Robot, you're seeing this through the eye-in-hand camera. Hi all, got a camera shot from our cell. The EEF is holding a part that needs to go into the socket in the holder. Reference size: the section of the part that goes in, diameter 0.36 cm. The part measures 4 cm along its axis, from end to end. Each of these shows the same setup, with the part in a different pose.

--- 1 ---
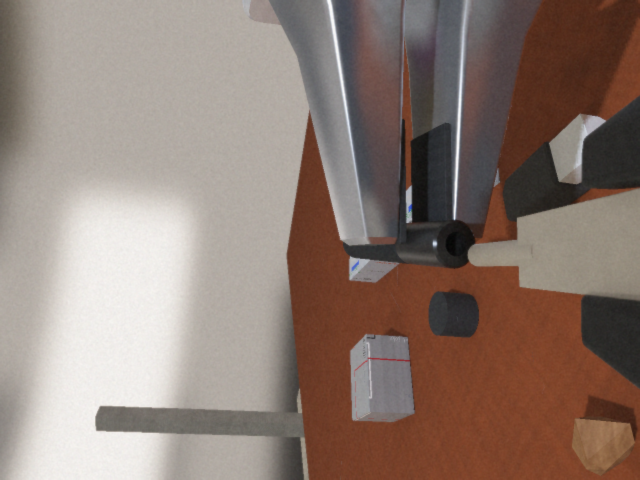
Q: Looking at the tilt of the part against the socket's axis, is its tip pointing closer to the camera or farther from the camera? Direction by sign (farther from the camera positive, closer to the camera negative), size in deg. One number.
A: 6.3

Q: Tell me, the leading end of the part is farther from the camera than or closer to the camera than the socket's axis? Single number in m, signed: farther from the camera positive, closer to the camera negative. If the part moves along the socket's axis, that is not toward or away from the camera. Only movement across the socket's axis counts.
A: 0.003
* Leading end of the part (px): [477, 255]
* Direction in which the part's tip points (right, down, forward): [-0.19, 0.06, 0.98]
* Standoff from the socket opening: 0.001 m

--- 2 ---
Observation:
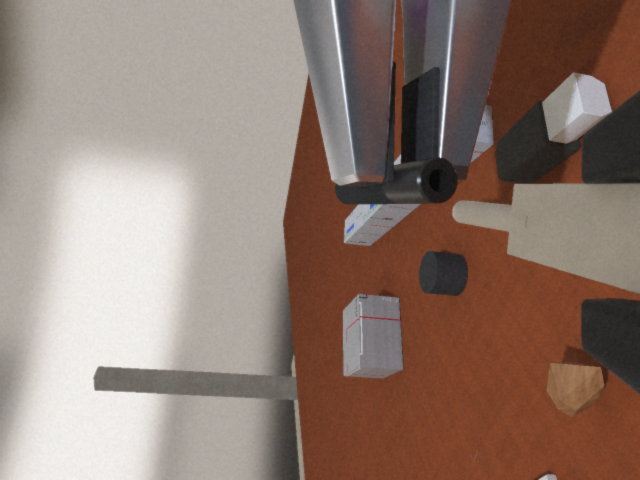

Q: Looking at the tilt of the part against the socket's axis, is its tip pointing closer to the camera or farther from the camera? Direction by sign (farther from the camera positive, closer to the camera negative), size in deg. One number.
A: -0.1
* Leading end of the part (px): [461, 211]
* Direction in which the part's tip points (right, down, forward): [-0.30, -0.14, 0.94]
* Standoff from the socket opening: 0.007 m
